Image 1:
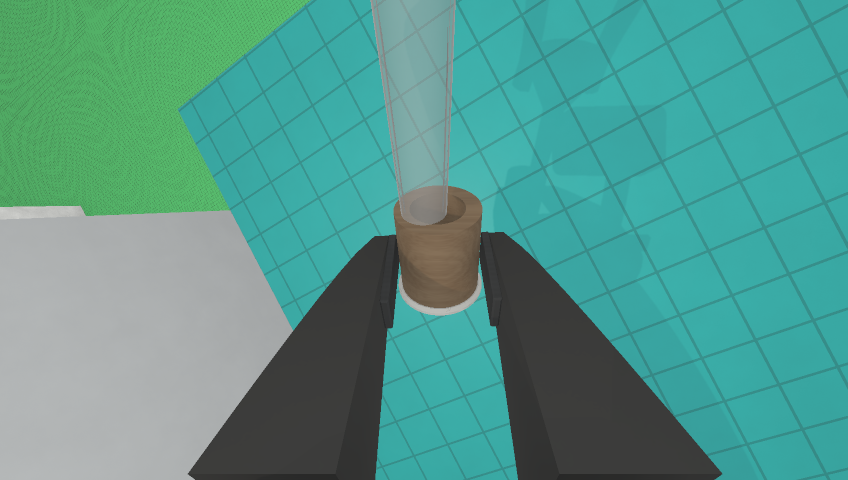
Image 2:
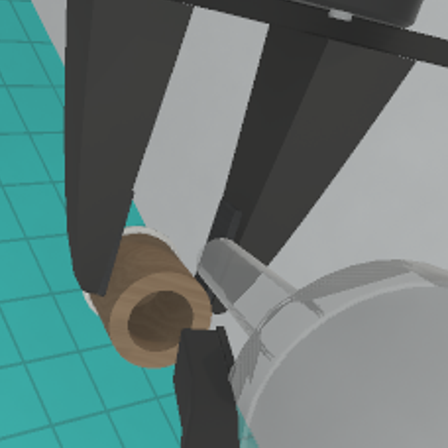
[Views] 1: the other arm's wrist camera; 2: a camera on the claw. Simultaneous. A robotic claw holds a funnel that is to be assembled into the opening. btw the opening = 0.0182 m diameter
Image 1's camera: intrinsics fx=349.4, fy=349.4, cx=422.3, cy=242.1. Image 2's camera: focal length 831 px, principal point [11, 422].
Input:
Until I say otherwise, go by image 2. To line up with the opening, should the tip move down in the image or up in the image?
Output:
Down
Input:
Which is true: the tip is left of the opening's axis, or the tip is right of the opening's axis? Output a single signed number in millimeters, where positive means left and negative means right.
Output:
-8.3
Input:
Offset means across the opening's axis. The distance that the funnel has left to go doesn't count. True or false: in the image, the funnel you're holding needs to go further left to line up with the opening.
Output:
True
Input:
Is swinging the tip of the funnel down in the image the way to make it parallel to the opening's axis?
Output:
No
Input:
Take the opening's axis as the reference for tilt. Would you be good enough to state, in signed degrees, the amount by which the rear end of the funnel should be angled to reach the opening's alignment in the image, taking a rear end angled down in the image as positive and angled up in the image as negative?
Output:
+2°
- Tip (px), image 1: [423, 211]
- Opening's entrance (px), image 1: [437, 207]
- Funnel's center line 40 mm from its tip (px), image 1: [414, 16]
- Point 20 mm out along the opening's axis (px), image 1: [435, 149]
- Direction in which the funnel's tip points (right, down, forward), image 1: [0.04, 0.75, 0.66]
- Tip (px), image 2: [218, 260]
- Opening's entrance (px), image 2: [160, 321]
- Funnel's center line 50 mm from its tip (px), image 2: [302, 341]
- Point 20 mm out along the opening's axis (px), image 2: [181, 354]
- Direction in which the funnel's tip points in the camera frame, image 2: [-0.11, -0.48, 0.87]
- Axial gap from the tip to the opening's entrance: 14.9 mm
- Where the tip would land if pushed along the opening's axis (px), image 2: [199, 240]
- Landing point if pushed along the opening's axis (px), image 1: [426, 257]
